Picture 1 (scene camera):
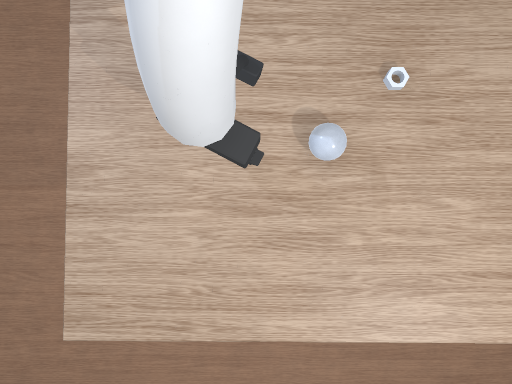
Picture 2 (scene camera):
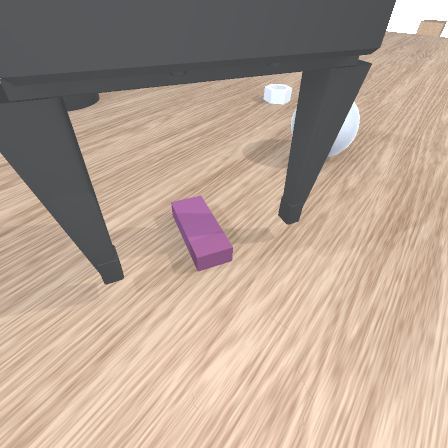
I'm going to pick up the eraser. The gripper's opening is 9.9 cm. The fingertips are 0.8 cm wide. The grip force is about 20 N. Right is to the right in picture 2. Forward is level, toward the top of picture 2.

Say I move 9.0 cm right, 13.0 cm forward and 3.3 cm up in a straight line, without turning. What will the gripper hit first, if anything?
The ball
